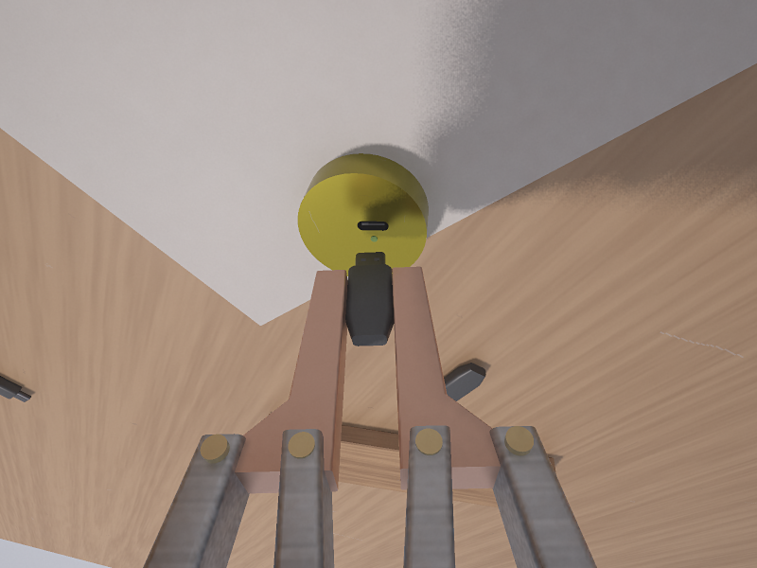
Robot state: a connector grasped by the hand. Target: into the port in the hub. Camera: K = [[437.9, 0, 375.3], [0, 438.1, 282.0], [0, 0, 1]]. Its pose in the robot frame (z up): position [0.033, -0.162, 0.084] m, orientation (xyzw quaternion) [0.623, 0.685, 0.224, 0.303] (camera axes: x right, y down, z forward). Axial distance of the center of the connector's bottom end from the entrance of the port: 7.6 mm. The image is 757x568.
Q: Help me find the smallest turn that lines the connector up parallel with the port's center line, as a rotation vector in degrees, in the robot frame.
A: [8, 0, 0]
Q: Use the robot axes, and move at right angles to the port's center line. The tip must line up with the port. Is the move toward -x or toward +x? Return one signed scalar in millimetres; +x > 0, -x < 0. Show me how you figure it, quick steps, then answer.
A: Move to the right ≈ -1.2 mm, along [0.15, 0.99, 0.00]
Move further from the camera ≈ -4.2 mm, along [0.99, -0.15, 0.00]
x: -1.2 × 0.15 + -4.2 × 0.99 = -4.3 mm
=> -4.3
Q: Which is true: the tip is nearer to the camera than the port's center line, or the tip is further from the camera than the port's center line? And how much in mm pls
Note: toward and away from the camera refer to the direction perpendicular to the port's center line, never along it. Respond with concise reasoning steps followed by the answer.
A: Tip at (370, 255), port at (372, 225)
Gap along the axis ≈ 7.6 mm
Pushed straight in, it lands at (374, 238)
Its miss has a component of 11.6 px further from the camera
Scale that way ≈ 2.76 px/mm
Offset = 11.6 / 2.76 = 4.2 mm
=> 4.2 mm further
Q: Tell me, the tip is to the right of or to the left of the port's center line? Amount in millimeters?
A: 1.2 mm right
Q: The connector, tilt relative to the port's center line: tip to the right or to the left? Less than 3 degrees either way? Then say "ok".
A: Left
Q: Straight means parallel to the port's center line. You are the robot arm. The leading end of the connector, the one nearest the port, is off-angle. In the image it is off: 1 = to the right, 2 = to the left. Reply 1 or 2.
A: 2
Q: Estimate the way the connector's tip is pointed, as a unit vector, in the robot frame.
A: [0.00, -0.14, -0.99]
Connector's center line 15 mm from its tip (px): (370, 293)
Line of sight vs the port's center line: 37 degrees
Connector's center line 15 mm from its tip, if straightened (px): (361, 293)
